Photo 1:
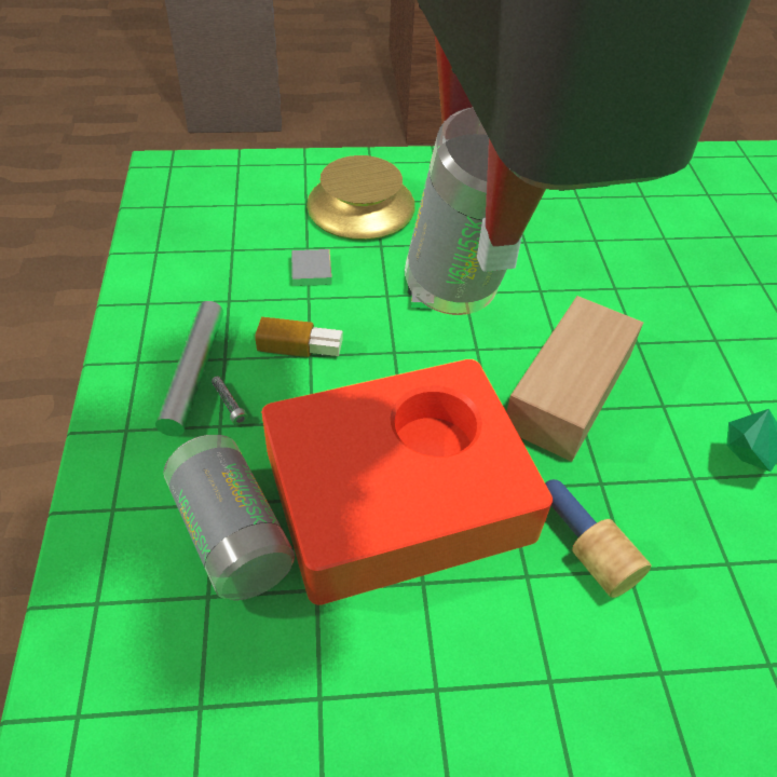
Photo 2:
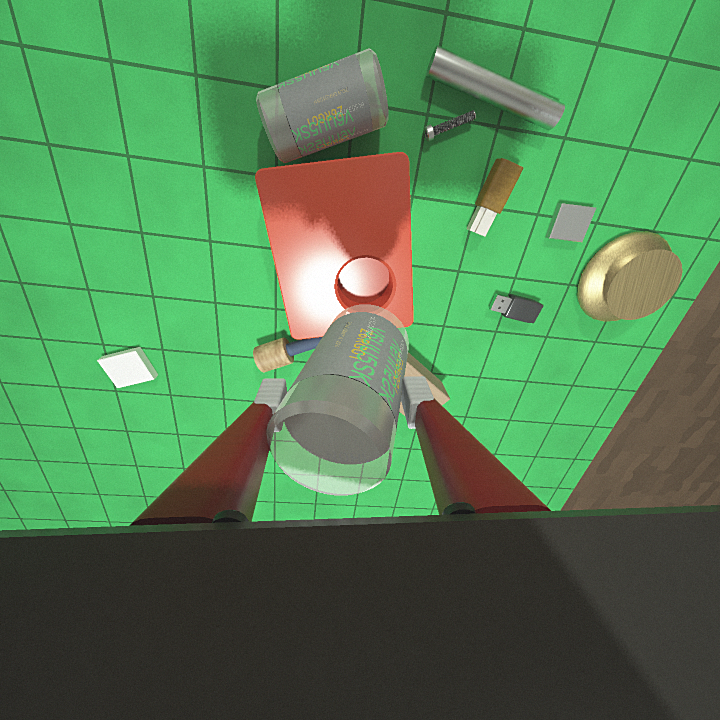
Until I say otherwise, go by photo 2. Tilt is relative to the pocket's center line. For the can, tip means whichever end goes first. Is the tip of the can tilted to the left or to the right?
The tip is tilted to the right.

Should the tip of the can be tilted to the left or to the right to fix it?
The tip should be tilted to the left.

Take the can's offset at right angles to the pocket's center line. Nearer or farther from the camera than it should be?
nearer

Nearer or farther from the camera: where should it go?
farther

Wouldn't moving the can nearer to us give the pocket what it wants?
No

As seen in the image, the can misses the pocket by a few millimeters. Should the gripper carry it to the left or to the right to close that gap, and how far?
To the right, 3 mm

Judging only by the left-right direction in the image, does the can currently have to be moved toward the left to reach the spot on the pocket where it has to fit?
No
